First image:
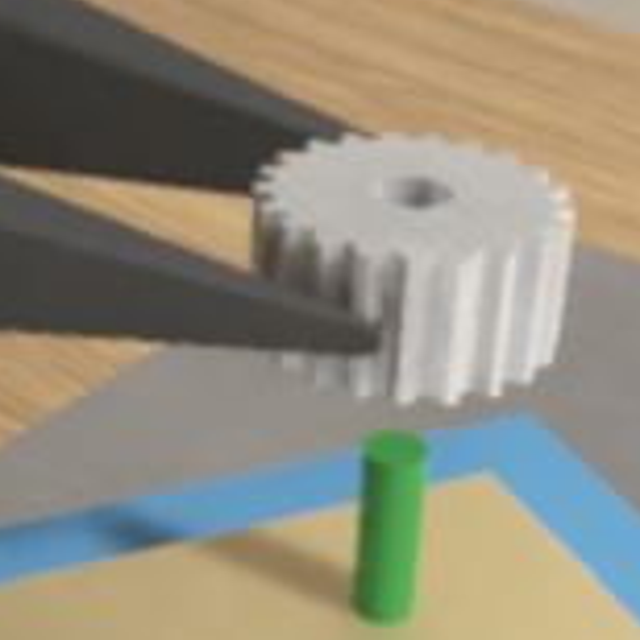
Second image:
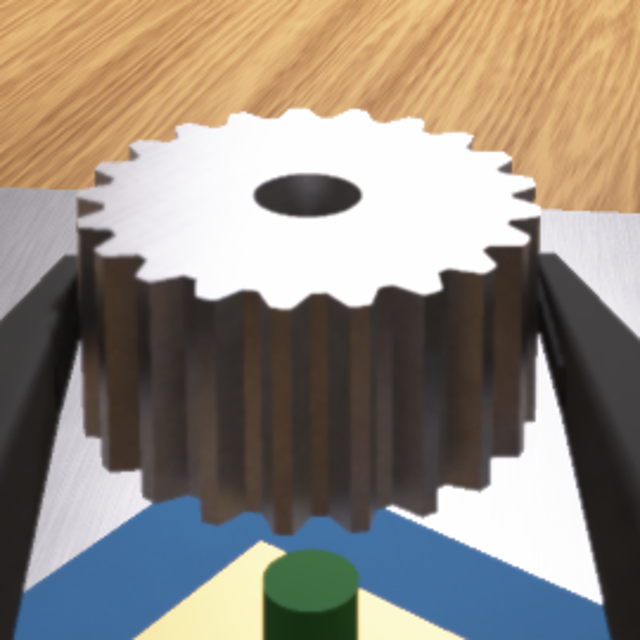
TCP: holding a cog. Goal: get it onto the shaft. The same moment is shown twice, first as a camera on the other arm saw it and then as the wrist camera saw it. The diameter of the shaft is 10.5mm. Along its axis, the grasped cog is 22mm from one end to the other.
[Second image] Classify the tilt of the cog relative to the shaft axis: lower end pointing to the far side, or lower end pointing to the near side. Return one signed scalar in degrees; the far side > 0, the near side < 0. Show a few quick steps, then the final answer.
If it were straight, the cog would be seen about 60° from end-on
It's seen about 60° from end-on
Its tail end leans 60 - 60 = 0°
Final answer: 0

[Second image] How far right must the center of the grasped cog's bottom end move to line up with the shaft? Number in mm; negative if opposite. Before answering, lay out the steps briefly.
Lower end at (309, 397), shaft at (310, 579)
Gap along the axis ≈ 21.9 mm
Pushed straight on, it lands at (310, 584)
Its miss has a component of 0.5 px left
Scale that way ≈ 9.37 px/mm
Offset = 0.5 / 9.37 = 0.1 mm
Final answer: 0.1

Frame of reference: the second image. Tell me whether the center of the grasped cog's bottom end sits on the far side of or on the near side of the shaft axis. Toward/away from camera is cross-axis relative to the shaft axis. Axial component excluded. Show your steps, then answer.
The second image: lower end at (309, 397), shaft at (310, 579)
The first image: lower end at (402, 326), shaft at (396, 447)
Let g be the gap along the axis, d the offset away from the second image's camera, and s the offset to the right in the second image
s ≈ 0.0 mm
In the second image it looks 17.3 mm out along the axis: 0.81 g + 0.58 d = 17.3
In the first image it looks -0.8 mm across the axis (right is positive): 0.93 d - 0.37 s = -0.8
Solving: g = 22.0 mm, d = -0.9 mm
Final answer: Near side
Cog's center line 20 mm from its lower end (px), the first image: (412, 207)
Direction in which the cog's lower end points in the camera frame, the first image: [-0.04, 0.88, 0.48]
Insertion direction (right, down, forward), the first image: [-0.04, 0.88, 0.48]
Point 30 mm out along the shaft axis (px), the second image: (309, 321)
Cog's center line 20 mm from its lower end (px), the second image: (307, 217)
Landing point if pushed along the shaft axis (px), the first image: (391, 446)
